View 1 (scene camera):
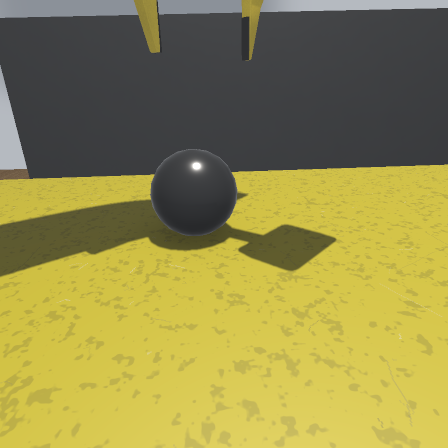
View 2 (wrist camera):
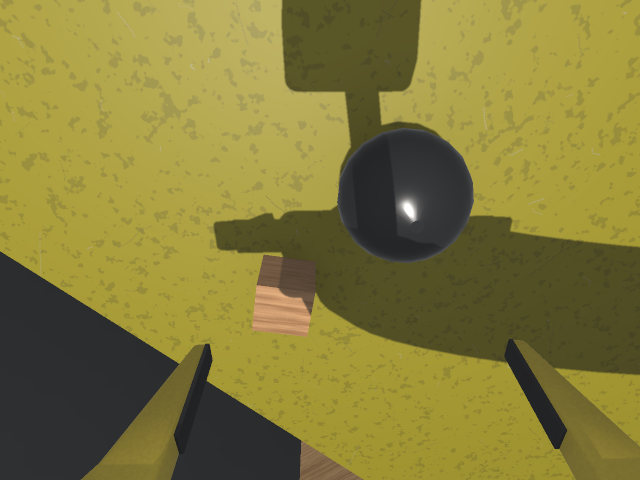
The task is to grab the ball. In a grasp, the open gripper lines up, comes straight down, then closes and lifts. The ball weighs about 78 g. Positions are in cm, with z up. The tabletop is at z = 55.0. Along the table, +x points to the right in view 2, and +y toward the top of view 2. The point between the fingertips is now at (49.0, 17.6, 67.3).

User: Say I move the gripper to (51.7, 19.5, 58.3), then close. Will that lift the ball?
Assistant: Yes.
